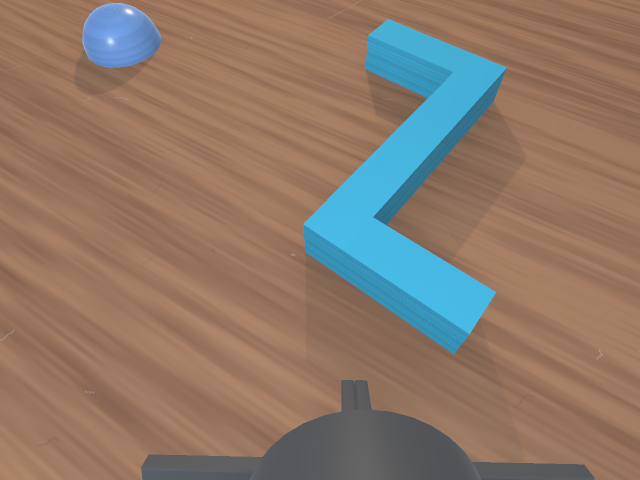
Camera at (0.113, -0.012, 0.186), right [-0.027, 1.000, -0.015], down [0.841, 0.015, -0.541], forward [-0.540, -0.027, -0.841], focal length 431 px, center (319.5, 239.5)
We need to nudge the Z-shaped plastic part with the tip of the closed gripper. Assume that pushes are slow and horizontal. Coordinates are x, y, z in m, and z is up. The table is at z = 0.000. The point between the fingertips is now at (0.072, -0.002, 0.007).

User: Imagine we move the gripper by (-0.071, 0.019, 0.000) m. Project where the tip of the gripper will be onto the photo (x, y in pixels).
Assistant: (389, 245)

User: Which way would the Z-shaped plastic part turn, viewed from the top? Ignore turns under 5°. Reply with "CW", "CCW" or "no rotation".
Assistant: no rotation
